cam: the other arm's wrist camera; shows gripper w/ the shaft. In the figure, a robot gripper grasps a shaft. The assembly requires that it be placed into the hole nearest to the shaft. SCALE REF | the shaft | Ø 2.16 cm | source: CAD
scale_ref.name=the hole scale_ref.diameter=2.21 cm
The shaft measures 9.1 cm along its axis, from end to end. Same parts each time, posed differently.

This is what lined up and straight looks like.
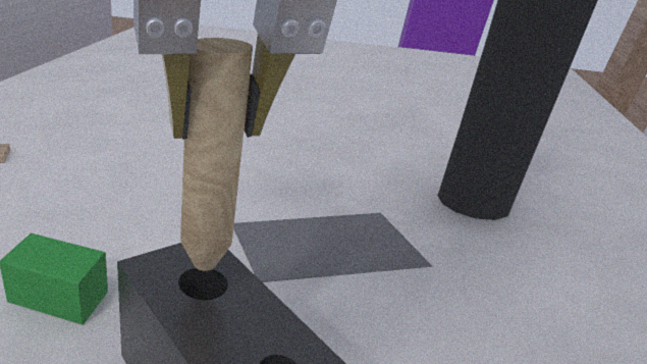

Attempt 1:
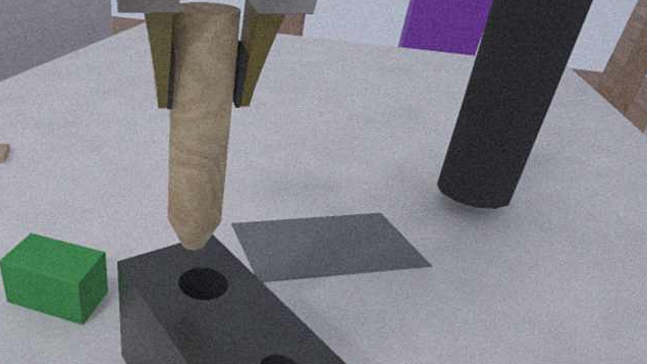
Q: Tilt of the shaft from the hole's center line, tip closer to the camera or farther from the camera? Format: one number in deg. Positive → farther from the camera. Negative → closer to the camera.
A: +1.0
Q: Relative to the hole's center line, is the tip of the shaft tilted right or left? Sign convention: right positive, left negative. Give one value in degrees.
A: -0.1
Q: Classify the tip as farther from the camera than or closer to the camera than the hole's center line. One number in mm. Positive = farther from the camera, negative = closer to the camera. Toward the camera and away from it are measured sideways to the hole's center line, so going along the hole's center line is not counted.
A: -1.7
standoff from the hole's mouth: 22.5 mm

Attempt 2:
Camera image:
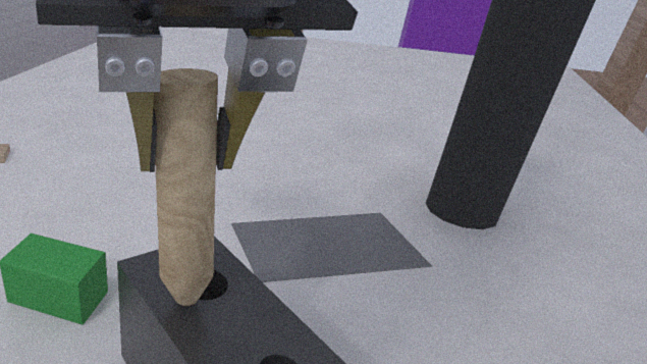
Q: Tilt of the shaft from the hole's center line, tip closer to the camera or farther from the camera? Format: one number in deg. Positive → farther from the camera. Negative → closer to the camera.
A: -2.3
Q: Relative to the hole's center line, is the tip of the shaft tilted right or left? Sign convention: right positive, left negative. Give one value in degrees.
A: +2.6
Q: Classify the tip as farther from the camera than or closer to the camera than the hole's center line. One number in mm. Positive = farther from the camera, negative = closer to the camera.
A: -13.6
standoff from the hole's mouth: 3.0 mm

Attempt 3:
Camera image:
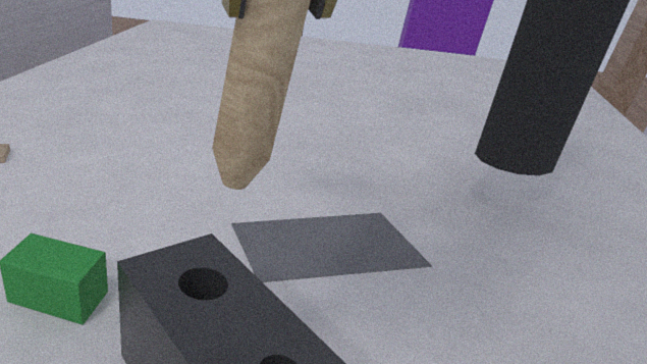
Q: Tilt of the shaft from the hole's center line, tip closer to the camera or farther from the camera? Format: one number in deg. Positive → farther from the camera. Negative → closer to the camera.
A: -1.6
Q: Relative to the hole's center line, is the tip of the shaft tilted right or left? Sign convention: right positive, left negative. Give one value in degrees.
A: -5.9
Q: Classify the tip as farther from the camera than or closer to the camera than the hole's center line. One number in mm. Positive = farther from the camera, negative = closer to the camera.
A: -2.6
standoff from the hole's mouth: 52.3 mm

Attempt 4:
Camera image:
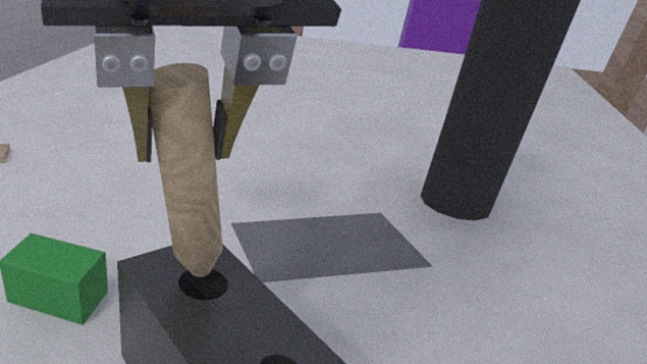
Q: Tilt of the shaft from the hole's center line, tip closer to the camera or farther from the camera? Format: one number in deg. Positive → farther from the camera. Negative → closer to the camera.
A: +6.4
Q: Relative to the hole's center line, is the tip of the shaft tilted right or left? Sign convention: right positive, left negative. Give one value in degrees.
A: +7.9
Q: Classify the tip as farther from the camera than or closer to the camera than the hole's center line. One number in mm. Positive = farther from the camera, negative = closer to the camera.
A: +6.5
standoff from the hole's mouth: 2.5 mm

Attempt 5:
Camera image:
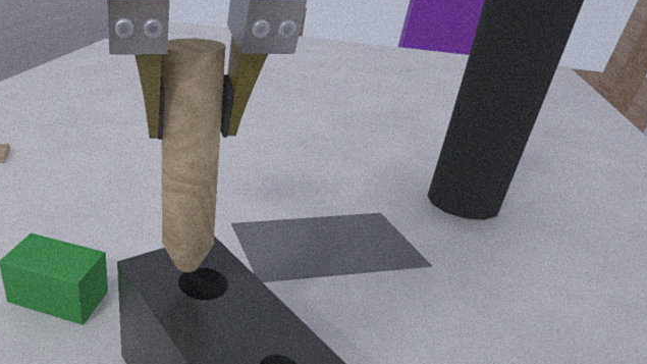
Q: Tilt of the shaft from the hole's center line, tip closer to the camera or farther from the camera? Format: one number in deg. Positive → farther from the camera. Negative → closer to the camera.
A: -1.1
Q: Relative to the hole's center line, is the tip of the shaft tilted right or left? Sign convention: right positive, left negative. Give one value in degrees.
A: +1.0
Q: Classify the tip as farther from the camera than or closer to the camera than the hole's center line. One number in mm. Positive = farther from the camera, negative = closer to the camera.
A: -1.3
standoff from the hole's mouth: 10.4 mm

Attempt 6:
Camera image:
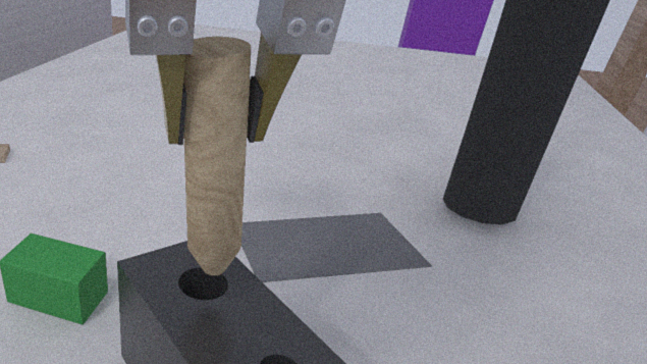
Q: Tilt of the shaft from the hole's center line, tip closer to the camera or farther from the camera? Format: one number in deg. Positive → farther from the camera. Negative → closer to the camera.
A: +4.4
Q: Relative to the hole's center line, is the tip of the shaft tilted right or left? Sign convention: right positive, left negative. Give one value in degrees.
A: +3.3
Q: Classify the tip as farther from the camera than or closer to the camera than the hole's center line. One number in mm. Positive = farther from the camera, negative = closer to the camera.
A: -5.5
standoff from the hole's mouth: 13.6 mm

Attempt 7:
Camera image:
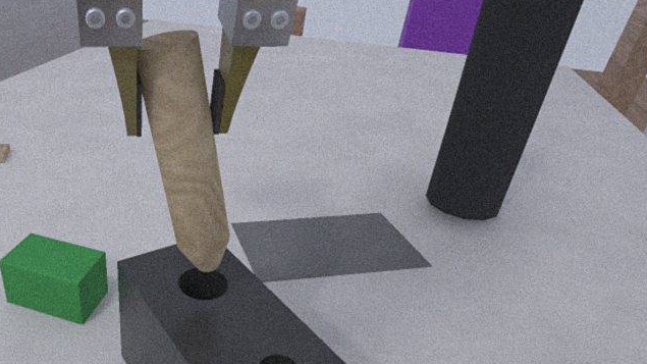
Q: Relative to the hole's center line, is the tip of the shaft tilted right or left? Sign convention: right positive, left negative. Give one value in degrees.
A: +12.1
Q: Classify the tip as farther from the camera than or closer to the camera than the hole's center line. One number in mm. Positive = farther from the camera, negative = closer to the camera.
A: -6.0
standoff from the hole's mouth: 15.4 mm
